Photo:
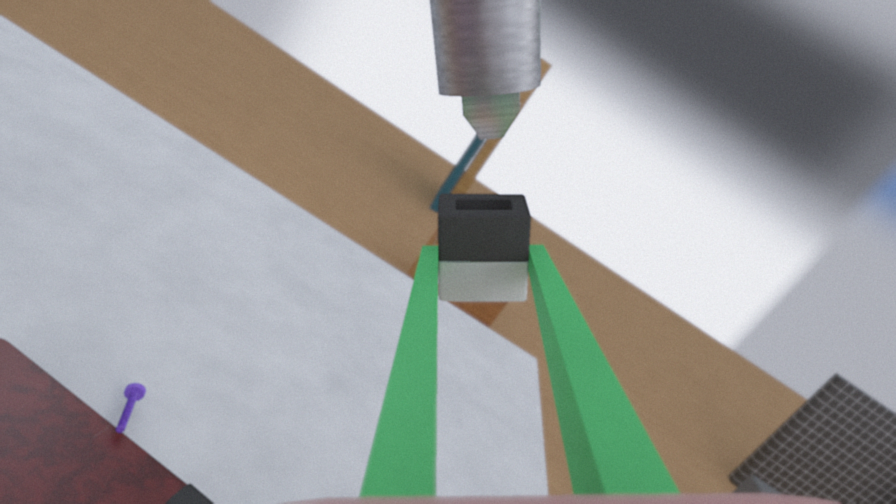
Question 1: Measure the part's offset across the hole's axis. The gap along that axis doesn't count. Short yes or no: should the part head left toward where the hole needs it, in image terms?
Yes
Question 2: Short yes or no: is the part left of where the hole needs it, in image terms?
No
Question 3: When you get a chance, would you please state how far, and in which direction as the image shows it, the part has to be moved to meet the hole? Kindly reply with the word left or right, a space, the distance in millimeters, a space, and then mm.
left 1.7 mm
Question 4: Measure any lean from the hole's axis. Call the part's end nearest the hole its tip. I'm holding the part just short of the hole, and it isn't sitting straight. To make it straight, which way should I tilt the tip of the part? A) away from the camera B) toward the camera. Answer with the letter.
B
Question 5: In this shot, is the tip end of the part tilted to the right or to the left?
It's tilted to the right.
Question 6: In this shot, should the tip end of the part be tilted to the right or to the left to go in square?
It should be tilted to the left.
